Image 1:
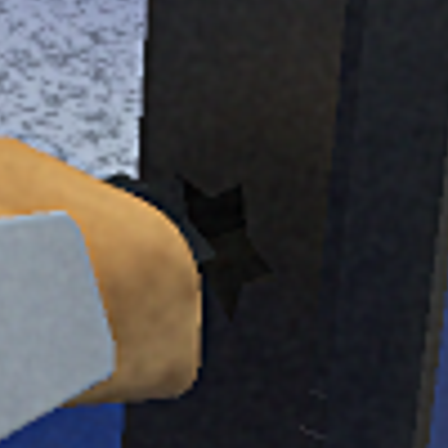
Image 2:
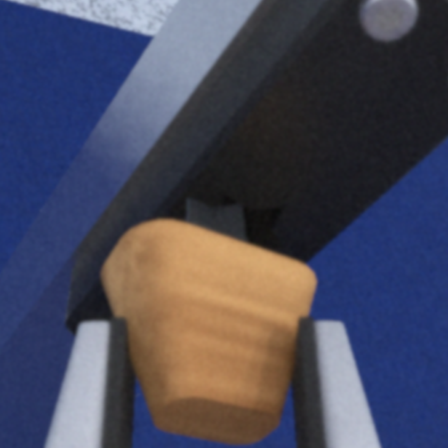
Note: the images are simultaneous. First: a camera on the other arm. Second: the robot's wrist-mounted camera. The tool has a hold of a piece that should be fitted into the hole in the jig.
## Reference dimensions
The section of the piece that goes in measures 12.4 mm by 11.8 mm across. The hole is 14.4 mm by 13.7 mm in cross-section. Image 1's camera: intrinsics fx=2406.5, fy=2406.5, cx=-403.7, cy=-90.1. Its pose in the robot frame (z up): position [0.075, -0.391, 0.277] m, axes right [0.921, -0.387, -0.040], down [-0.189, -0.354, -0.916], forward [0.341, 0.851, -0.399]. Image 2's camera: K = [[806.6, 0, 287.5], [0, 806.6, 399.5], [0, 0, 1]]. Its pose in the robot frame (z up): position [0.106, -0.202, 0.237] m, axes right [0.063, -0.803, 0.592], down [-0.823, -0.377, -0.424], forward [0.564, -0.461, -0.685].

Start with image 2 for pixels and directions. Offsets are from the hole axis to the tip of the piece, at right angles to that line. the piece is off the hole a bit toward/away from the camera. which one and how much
toward, 2 mm
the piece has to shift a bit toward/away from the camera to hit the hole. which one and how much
away, 2 mm
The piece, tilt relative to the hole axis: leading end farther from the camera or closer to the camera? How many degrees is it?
Closer, 2 deg
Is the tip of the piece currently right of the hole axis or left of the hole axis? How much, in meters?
Left, 0.005 m
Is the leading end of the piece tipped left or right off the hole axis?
Left
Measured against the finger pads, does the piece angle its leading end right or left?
Left
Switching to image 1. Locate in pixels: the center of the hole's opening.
(217, 243)
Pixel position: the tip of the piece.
(164, 228)
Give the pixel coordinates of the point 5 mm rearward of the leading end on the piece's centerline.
(124, 245)
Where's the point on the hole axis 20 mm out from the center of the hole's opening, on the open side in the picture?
(39, 310)
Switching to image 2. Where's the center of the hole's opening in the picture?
(243, 229)
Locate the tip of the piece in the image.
(208, 224)
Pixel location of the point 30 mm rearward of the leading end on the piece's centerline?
(216, 408)
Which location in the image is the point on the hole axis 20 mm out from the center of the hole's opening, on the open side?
(243, 341)
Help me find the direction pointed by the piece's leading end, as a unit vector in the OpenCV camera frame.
[-0.08, -0.87, 0.48]
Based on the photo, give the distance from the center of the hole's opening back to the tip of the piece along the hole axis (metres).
0.001 m
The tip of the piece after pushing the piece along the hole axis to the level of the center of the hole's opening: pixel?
(208, 217)
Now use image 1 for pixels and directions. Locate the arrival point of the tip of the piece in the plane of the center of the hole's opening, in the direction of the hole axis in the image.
(175, 224)
